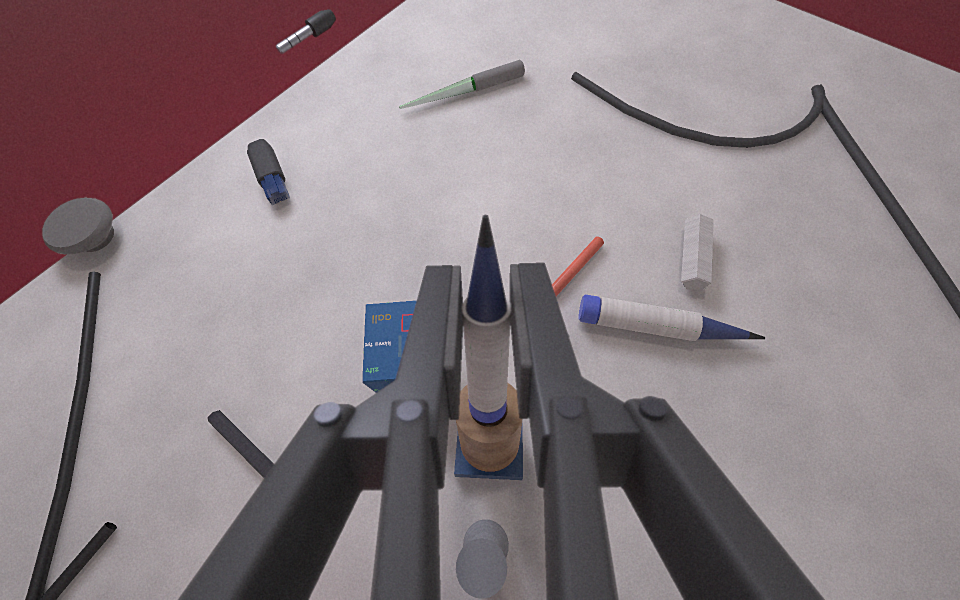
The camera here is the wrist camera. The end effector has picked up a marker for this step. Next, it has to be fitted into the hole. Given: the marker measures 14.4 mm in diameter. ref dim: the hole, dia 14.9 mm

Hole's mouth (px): (488, 408)
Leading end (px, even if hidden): (487, 407)
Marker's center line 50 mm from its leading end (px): (486, 322)
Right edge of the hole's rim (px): (507, 408)
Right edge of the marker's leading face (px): (503, 407)
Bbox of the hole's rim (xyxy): [470, 391, 507, 426]
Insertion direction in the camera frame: [0.03, 0.60, 0.80]
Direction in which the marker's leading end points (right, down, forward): [0.03, 0.70, 0.72]
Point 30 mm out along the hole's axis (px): (488, 372)
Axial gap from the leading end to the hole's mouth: 3.0 mm
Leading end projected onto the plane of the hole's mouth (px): (487, 410)

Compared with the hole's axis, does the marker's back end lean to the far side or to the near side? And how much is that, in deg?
Far side, 7 degrees

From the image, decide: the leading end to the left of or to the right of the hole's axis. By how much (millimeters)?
Left, 0.5 mm

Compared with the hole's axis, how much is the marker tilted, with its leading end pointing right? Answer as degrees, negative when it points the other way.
-1

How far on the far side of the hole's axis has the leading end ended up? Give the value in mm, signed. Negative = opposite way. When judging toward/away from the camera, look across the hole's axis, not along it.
-0.7

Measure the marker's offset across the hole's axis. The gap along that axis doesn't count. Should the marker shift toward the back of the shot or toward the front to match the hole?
Toward the back
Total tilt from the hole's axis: 7 degrees
